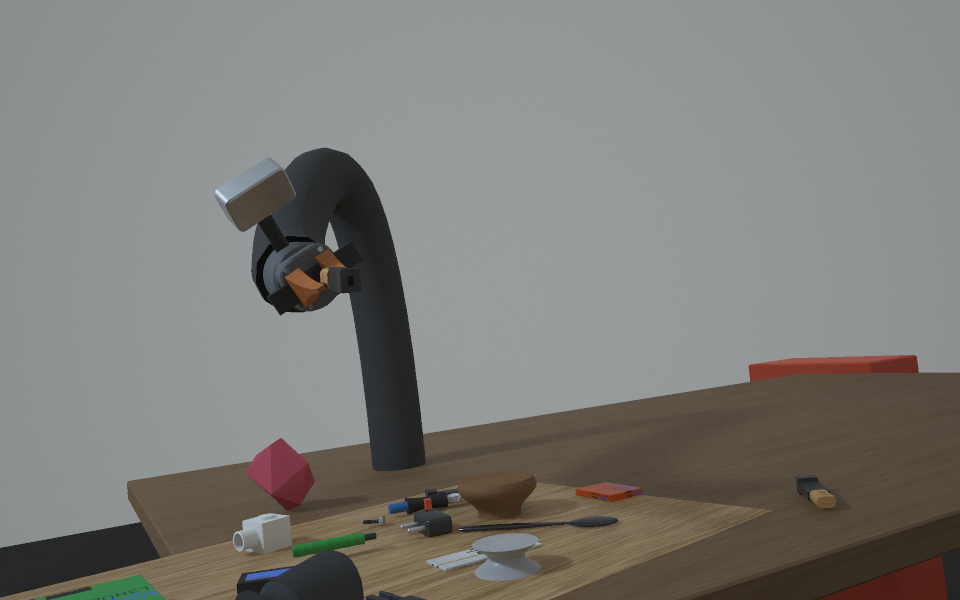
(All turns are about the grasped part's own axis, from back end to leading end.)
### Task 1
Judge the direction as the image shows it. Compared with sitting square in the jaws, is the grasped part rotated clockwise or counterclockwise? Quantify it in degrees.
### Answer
30° clockwise

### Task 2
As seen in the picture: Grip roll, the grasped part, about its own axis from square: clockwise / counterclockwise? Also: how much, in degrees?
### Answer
30° clockwise

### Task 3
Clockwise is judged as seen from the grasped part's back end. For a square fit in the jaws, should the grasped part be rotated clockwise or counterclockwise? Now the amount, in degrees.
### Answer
30° clockwise

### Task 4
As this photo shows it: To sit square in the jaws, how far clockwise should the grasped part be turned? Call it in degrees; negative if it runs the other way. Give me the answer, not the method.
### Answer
-30
